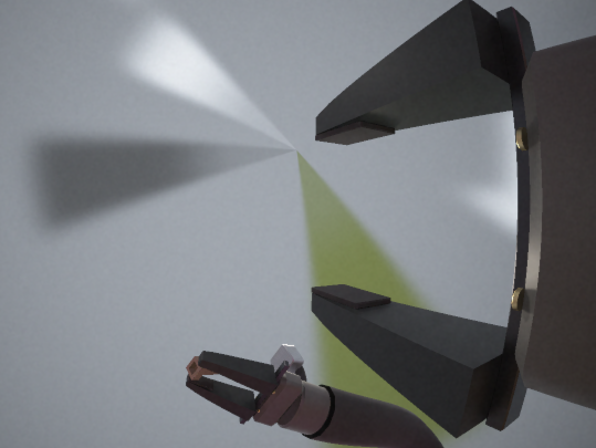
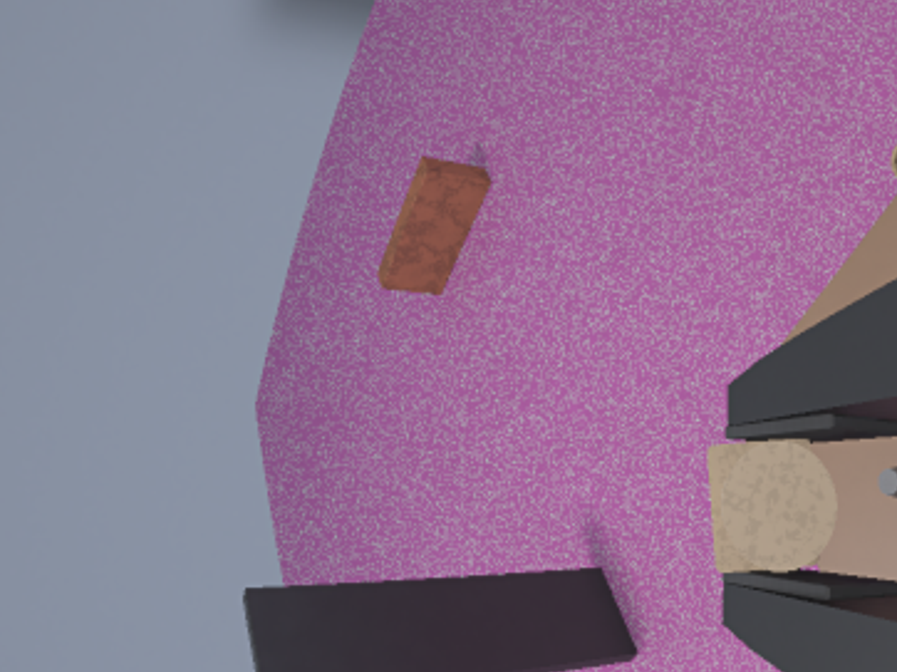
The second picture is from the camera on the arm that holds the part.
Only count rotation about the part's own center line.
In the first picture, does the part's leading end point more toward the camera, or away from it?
Toward

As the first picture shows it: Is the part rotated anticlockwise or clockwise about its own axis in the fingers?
Clockwise
